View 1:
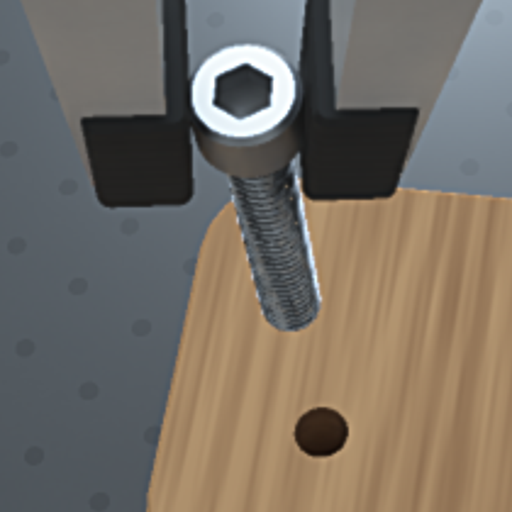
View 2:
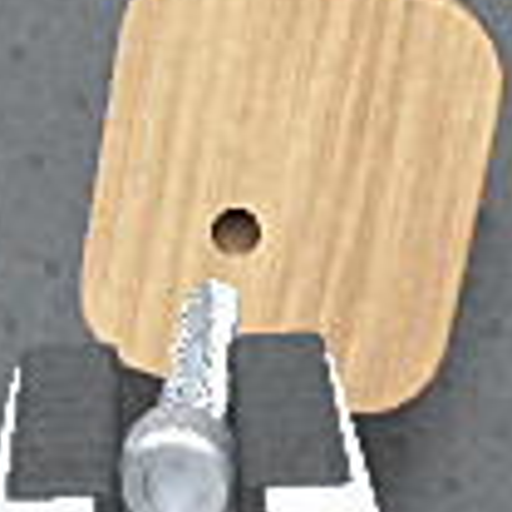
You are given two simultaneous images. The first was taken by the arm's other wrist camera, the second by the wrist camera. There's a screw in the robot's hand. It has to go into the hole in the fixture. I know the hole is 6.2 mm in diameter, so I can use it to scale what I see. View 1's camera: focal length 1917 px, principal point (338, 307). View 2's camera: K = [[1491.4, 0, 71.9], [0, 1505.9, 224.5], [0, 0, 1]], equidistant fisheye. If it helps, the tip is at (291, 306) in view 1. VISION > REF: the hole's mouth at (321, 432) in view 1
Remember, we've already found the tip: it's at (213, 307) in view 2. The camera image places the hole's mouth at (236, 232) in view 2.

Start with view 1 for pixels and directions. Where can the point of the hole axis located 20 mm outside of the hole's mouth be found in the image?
(303, 357)
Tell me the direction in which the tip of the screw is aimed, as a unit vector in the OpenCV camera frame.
[0.07, 0.40, 0.91]
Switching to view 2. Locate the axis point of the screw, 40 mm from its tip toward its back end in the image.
(176, 478)
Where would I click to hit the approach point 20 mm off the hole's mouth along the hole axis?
(223, 276)
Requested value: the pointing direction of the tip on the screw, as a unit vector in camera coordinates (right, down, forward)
[0.16, -0.28, 0.95]
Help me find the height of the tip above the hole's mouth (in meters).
0.032 m
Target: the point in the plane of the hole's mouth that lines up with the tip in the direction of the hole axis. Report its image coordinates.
(236, 232)
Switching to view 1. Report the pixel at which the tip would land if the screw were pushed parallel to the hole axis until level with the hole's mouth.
(321, 432)
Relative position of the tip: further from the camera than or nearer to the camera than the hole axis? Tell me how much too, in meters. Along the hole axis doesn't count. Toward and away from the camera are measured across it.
0.000 m
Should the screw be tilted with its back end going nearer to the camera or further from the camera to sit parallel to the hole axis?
Further
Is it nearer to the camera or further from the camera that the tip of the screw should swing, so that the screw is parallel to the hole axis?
Nearer
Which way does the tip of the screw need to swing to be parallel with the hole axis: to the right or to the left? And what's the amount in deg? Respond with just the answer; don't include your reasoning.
0 deg
